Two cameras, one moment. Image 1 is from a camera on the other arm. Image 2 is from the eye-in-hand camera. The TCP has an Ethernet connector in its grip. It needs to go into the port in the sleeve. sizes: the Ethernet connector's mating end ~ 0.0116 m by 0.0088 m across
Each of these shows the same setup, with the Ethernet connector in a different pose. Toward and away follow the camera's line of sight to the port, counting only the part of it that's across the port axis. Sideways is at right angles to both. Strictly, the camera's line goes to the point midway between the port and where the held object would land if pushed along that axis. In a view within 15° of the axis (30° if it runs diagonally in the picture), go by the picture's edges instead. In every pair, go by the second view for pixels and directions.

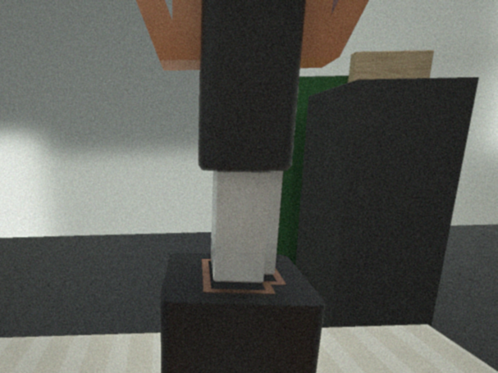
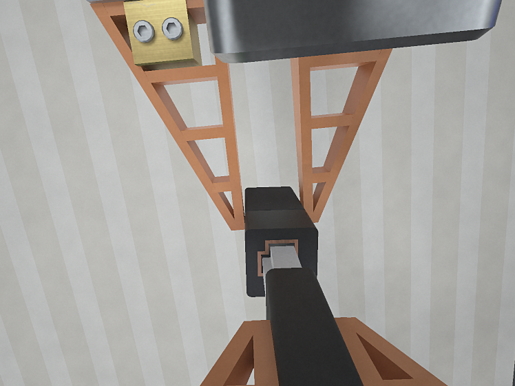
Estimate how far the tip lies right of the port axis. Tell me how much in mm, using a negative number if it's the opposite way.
0.0
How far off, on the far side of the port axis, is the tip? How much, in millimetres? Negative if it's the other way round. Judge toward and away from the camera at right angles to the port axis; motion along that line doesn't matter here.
0.0
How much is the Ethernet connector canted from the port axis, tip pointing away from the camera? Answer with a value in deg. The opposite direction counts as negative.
0
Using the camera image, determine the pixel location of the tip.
(282, 264)
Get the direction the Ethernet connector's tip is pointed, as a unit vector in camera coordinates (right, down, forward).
[-0.02, -0.22, 0.98]

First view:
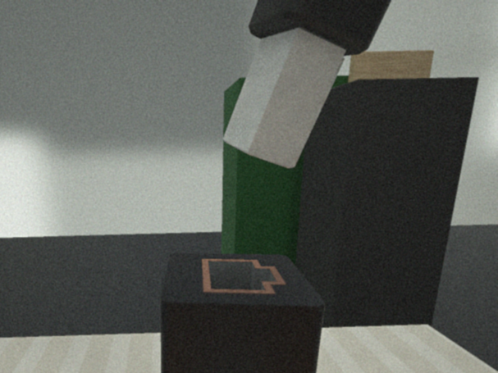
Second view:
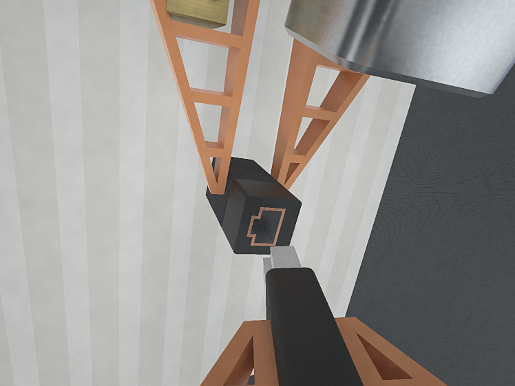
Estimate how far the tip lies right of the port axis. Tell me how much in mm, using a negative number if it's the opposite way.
-3.4
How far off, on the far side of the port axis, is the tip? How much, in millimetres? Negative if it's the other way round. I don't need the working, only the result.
0.1
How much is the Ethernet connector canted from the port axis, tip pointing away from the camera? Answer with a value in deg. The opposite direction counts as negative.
17
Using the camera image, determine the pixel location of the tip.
(282, 264)
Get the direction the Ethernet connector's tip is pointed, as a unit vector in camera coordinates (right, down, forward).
[-0.02, -0.22, 0.98]

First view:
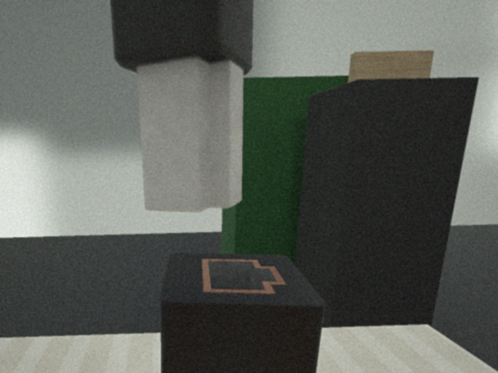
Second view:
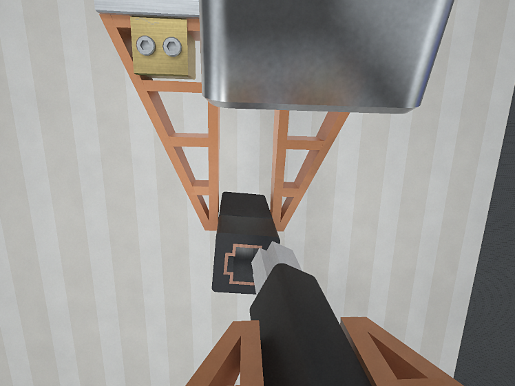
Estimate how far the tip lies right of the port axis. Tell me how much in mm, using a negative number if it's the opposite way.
8.2
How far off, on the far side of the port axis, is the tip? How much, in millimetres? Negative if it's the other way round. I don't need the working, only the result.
-6.3
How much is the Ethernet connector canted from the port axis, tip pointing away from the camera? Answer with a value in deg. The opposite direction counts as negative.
-1
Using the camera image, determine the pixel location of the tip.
(272, 262)
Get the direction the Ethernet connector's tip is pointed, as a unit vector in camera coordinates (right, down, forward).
[-0.09, -0.25, 0.96]
